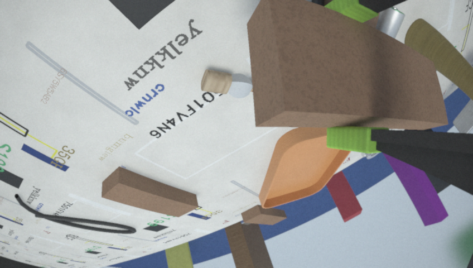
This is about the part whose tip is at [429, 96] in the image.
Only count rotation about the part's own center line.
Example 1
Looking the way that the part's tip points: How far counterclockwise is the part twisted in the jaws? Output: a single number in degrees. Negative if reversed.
+12

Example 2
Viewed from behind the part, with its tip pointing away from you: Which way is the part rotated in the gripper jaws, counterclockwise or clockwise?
counterclockwise

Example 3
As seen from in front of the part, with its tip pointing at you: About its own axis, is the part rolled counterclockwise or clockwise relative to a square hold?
clockwise

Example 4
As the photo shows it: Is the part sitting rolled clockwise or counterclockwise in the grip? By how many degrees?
counterclockwise, 12°
